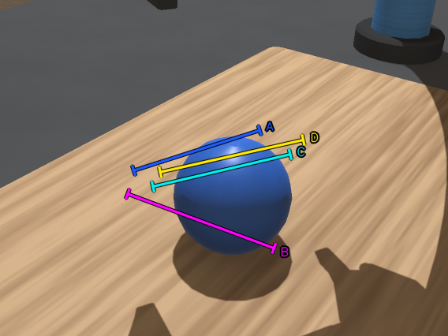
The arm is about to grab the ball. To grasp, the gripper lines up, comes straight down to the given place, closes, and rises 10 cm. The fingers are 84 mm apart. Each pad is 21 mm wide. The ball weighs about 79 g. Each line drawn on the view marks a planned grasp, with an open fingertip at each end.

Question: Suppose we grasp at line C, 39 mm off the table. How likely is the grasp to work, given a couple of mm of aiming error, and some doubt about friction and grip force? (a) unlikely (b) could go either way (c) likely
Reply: c
